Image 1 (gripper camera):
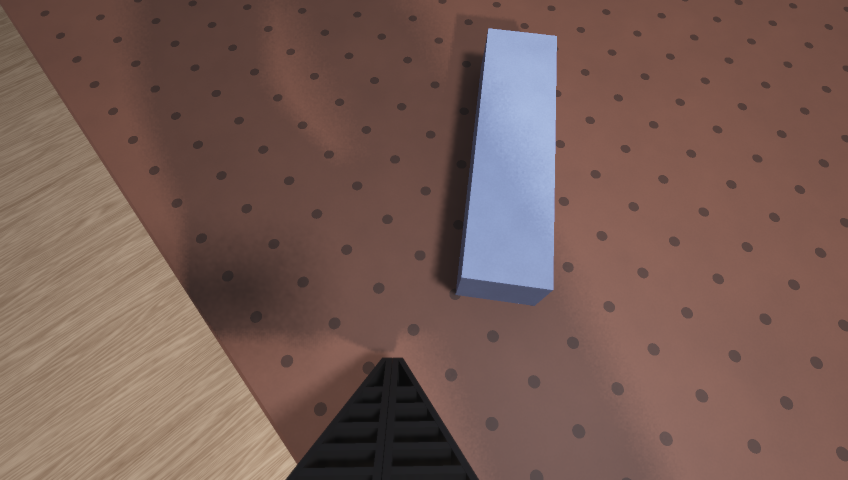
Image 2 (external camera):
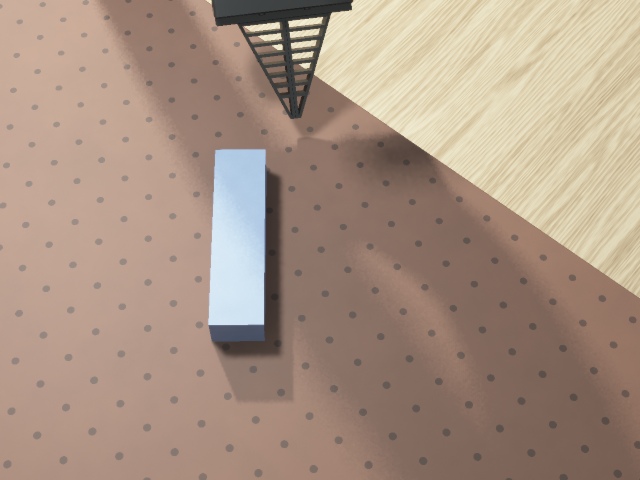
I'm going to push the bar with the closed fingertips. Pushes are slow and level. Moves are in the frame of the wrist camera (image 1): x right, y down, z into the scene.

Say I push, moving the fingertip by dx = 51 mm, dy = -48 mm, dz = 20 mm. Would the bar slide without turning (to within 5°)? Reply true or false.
false

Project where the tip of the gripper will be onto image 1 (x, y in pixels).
[508, 252]
